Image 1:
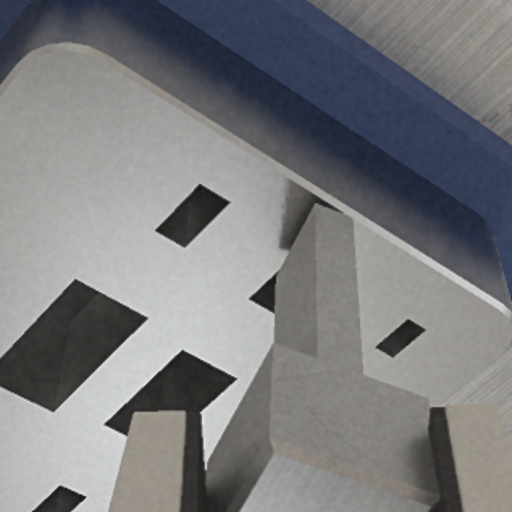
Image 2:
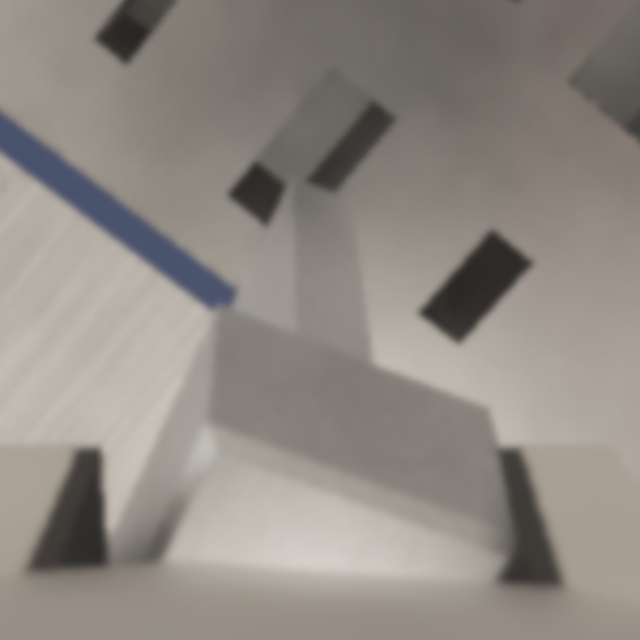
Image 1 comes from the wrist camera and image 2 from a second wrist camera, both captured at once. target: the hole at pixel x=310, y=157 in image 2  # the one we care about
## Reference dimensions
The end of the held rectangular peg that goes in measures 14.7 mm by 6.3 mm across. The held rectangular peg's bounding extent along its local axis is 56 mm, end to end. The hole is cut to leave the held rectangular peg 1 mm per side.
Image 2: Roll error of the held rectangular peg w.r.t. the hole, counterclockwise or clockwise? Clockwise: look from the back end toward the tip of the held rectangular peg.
Counterclockwise
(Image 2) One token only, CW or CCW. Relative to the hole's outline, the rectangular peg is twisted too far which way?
CCW
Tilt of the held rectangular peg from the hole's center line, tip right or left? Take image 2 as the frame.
Left
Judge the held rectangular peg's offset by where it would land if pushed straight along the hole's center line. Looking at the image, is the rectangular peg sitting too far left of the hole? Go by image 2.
Yes
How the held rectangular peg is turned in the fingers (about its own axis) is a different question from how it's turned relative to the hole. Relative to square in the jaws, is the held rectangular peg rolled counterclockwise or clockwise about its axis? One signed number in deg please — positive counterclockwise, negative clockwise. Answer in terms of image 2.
-24
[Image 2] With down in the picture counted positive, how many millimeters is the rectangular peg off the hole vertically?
9.0 mm
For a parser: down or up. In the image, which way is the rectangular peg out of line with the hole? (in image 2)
down
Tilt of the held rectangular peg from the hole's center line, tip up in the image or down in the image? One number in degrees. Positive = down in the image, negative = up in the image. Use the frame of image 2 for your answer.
-7
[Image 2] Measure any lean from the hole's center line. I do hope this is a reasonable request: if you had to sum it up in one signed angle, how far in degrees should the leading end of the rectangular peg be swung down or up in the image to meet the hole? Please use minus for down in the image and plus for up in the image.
-7°
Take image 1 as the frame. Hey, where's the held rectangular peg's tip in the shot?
[314, 247]
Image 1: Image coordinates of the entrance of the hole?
[300, 280]
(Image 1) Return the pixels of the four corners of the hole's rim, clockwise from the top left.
[248, 299], [314, 236], [354, 261], [288, 321]
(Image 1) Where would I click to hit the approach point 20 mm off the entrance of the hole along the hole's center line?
[305, 375]
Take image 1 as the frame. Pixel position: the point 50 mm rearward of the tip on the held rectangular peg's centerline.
[317, 498]
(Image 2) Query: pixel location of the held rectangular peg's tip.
[291, 252]
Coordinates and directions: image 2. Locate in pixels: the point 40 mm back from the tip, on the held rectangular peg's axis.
[296, 479]
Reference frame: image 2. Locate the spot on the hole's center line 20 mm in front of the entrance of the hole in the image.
[307, 211]
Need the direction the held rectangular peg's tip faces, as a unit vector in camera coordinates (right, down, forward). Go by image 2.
[-0.04, -0.41, 0.91]
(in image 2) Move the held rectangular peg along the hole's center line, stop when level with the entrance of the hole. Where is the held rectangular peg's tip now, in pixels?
[292, 245]
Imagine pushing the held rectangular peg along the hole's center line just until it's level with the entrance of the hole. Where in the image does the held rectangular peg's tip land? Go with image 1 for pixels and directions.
[313, 236]
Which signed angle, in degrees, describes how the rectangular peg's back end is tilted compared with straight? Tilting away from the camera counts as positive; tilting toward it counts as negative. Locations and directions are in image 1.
-7°
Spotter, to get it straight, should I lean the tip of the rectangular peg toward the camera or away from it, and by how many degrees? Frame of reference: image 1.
Toward the camera, 7°
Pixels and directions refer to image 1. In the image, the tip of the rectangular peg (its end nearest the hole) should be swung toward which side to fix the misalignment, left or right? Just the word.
left
